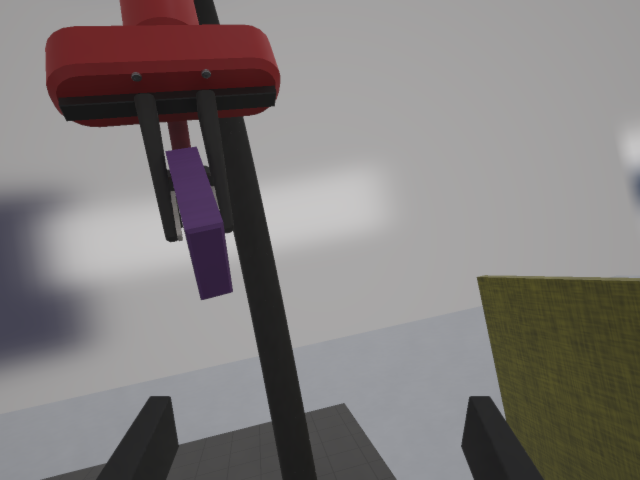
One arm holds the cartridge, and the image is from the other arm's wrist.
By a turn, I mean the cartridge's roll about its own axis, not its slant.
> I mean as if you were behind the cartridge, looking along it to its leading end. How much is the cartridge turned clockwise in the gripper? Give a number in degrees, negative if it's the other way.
2

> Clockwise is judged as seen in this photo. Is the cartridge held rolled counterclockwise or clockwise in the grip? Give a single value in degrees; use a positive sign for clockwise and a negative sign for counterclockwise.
-2
